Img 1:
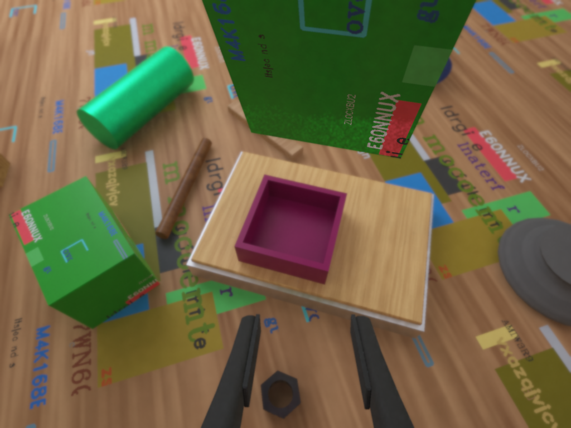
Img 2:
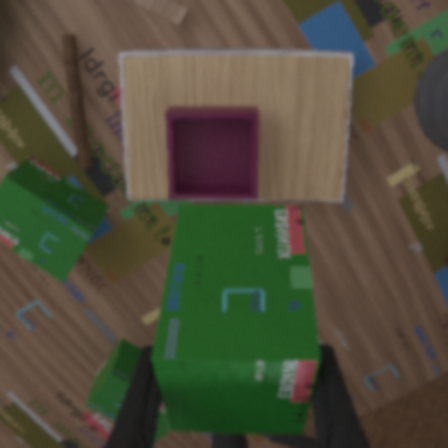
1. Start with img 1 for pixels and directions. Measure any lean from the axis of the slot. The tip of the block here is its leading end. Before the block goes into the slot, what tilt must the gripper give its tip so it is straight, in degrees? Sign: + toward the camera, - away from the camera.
+15°

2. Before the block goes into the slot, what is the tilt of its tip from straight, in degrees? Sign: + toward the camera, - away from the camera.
-15°

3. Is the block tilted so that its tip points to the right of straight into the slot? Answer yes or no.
yes

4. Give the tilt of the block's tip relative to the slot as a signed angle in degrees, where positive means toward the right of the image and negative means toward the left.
+4°

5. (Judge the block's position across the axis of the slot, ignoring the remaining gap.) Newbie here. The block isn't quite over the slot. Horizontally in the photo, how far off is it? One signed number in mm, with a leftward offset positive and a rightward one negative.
-11 mm

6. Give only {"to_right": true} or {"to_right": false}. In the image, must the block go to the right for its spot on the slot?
{"to_right": false}

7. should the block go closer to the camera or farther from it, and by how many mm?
farther from the camera, 9 mm

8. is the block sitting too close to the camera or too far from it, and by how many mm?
too close to the camera, 9 mm

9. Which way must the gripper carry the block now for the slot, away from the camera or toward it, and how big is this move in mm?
Away from the camera, 9 mm.
